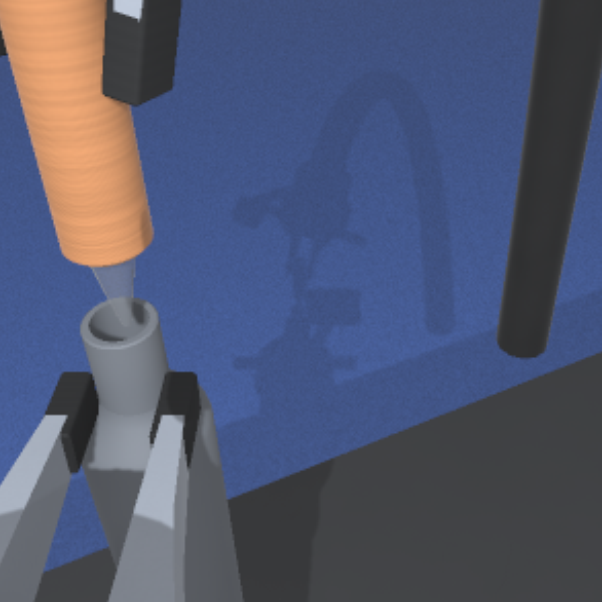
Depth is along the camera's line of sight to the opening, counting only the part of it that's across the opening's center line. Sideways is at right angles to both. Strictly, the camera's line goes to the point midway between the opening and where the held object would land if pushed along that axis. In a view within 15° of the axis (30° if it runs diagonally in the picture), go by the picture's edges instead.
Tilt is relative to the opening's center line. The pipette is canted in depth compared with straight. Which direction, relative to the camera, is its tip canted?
Toward the camera

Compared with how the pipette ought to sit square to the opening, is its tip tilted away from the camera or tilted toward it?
Toward it

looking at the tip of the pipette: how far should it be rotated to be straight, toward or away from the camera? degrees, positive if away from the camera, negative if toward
+2.8°

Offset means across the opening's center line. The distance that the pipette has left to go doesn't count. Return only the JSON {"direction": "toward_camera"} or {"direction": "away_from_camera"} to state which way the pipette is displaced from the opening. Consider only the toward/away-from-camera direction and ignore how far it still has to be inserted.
{"direction": "toward_camera"}

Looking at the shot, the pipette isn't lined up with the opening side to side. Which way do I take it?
Left

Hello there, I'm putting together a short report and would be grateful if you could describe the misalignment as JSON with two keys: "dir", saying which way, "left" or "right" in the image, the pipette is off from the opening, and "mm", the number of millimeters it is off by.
{"dir": "right", "mm": 1.3}

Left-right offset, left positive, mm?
-1.3 mm
